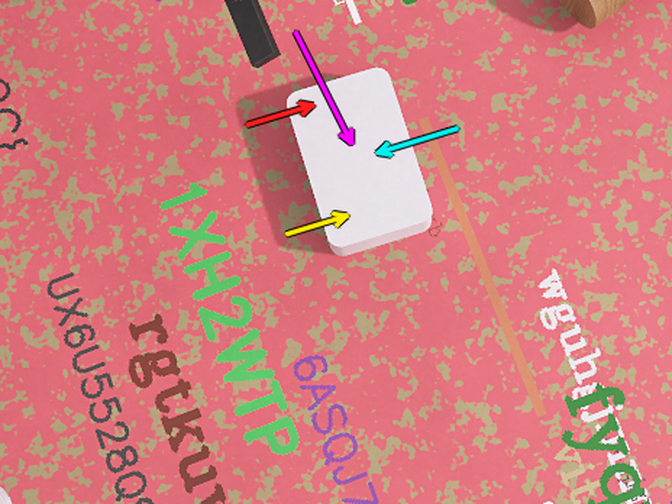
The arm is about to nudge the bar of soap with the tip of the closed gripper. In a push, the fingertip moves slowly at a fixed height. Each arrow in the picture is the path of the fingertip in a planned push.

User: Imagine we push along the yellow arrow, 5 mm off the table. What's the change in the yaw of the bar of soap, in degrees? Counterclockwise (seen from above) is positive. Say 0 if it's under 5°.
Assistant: 18
